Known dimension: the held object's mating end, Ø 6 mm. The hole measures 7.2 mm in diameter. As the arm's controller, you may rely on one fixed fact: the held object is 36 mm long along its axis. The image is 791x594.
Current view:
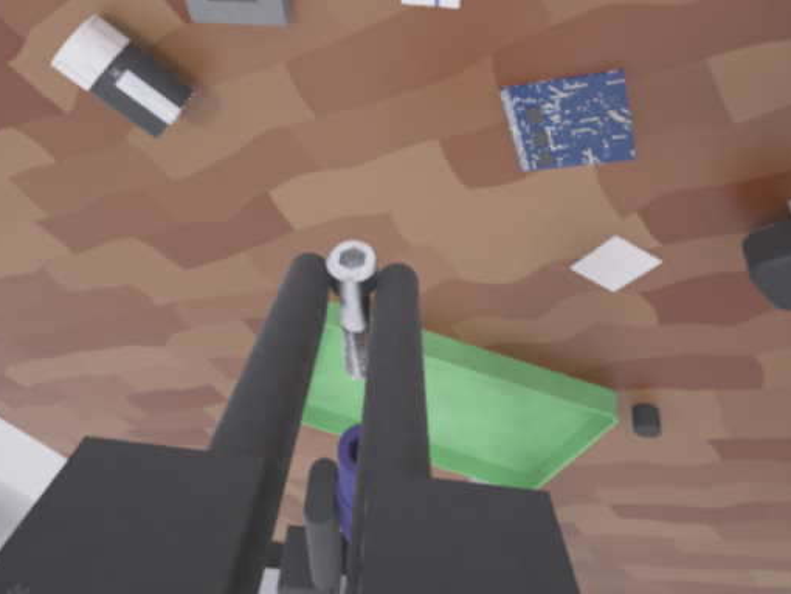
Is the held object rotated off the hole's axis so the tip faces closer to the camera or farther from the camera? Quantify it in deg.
0.0°

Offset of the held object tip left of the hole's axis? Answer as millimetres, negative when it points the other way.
-0.1

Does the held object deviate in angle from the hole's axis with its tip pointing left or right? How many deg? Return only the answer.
0.0°
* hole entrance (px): (363,448)
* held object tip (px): (358,367)
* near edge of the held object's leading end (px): (359,379)
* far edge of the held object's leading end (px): (358,355)
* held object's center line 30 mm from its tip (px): (353,281)
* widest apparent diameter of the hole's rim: 29 px
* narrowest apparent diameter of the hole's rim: 28 px
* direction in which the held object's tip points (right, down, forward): [0.01, 0.77, 0.64]
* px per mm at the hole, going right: 4.0
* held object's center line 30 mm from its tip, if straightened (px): (353,281)
